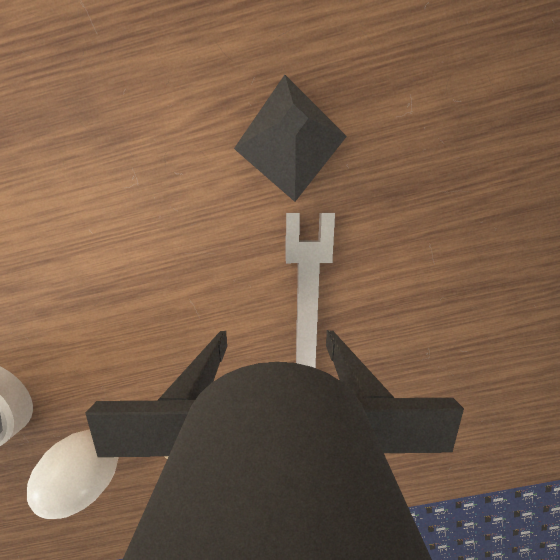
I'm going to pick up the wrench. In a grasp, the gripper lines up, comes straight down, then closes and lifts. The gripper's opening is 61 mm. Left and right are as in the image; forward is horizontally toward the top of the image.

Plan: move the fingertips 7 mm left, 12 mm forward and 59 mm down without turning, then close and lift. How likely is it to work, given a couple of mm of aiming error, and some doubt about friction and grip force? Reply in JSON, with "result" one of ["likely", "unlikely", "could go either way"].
{"result": "unlikely"}

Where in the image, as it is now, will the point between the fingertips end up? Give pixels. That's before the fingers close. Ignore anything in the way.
(268, 289)

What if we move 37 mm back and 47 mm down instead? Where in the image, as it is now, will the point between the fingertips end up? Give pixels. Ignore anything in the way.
(276, 348)
